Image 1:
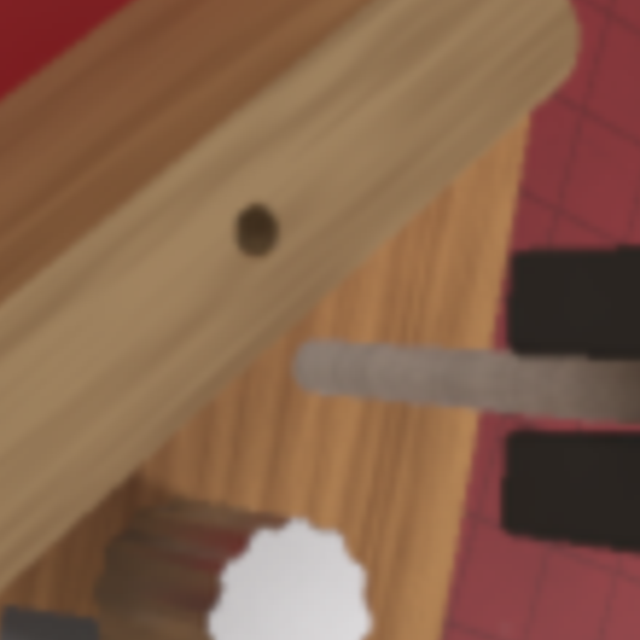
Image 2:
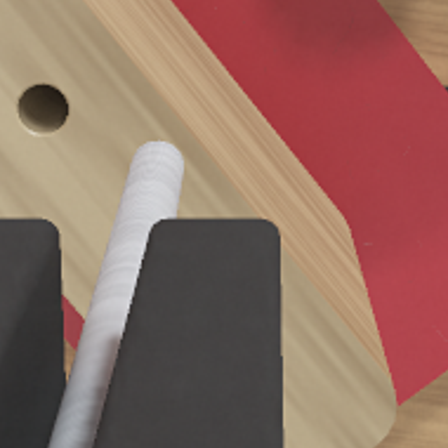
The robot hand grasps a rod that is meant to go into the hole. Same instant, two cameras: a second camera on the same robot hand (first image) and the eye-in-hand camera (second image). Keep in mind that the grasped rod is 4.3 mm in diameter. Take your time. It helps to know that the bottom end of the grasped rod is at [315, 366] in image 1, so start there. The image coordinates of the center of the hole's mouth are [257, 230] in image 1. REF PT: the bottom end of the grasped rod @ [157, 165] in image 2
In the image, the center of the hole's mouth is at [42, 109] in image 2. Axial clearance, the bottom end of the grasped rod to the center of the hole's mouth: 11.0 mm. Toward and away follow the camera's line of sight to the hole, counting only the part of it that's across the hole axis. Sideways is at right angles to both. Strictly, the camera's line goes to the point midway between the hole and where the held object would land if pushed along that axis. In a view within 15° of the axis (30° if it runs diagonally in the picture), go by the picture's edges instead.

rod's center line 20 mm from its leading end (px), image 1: [487, 380]
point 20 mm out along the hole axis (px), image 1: [421, 230]
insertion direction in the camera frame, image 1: [-0.52, -0.02, 0.85]
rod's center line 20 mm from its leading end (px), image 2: [134, 268]
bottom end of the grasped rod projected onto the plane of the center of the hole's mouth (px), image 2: [166, 132]
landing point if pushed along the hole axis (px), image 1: [230, 359]

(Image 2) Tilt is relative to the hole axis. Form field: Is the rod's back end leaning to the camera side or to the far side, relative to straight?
The back end leans 3° to the far side.

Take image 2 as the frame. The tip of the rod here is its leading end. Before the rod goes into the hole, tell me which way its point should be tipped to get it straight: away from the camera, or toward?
Away

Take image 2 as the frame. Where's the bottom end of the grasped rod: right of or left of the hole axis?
right

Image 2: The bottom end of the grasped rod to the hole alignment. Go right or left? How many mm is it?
11 mm left

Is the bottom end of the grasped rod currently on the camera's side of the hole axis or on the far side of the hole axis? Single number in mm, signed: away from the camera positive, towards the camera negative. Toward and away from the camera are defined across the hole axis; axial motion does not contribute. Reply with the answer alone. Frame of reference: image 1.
-2
